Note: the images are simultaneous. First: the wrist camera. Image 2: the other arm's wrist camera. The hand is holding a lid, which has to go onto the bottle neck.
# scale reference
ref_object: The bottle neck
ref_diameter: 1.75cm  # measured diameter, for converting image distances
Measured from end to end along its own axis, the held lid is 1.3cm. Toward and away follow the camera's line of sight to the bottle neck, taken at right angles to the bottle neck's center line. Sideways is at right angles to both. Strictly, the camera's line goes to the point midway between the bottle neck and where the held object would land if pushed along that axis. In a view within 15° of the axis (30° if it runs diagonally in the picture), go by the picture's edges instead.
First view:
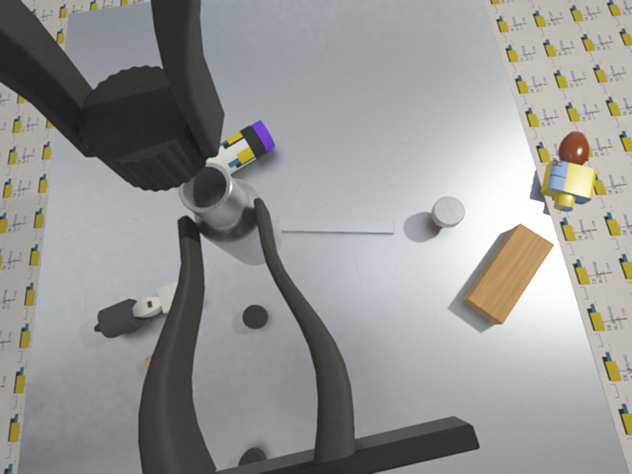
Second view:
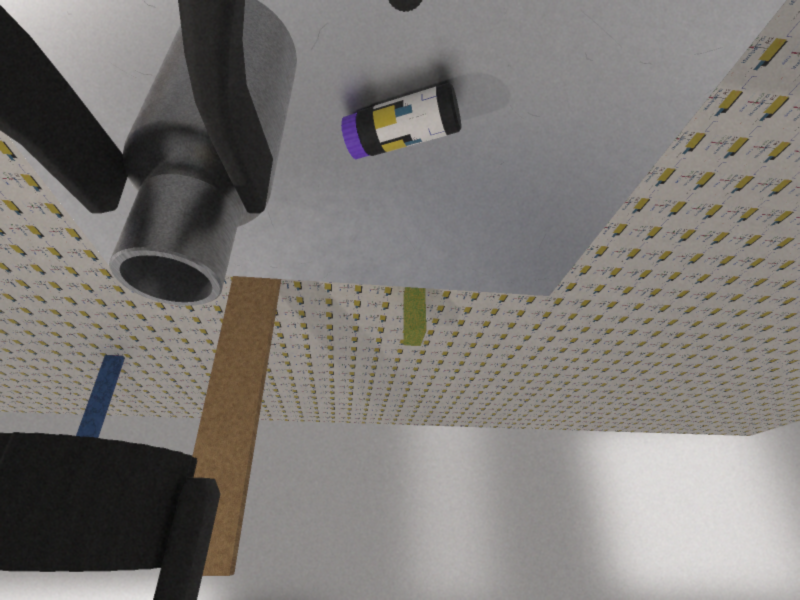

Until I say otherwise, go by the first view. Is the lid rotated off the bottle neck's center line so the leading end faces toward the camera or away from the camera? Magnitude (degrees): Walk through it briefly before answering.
Leading end at [163, 146]
10 mm back along its center line: [142, 120]
If it were straight, that would be at [141, 123]
The difference has a component of 1.1 px away from the camera
At about 3.9 px/mm, that's 1.1 / 3.9 = 0.3 mm
Its back end leans asin(0.3 / 10) = 2° that way, so its leading end points toward the camera
Answer: toward, 2°
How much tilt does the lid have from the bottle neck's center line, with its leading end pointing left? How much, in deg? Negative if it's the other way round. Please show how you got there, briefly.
Leading end at [163, 146]
10 mm back along its center line: [142, 120]
If it were straight, that would be at [141, 123]
The difference has a component of 3.0 px right
At about 4.69 px/mm, that's 3.0 / 4.69 = 0.6 mm
Its back end leans asin(0.6 / 10) = 3° that way, so its leading end points left
Answer: 3
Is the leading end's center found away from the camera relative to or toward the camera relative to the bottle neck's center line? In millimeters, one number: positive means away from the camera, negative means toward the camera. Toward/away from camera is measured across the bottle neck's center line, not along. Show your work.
The first view: leading end at [163, 146], bottle neck at [204, 186]
The second view: leading end at [100, 451], bottle neck at [167, 280]
Let g be the gap along the axis, d the offset away from the first view's camera, and s the offset to the right in the first view
s ≈ -0.3 mm
In the first view it looks 13.3 mm out along the axis: 0.52 g + 0.86 d = 13.3
In the second view it looks 24.2 mm out along the axis: 0.87 g + 0.22 d + 0.44 s = 24.2
Solving: g = 28.4 mm, d = -1.7 mm
Answer: -1.7
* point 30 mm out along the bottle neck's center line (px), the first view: [157, 138]
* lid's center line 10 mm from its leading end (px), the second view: [72, 535]
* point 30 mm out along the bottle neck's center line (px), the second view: [107, 466]
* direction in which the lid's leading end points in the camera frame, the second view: [0.04, -0.88, 0.47]
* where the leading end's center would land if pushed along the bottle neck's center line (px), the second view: [159, 275]
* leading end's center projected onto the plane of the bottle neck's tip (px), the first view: [207, 190]
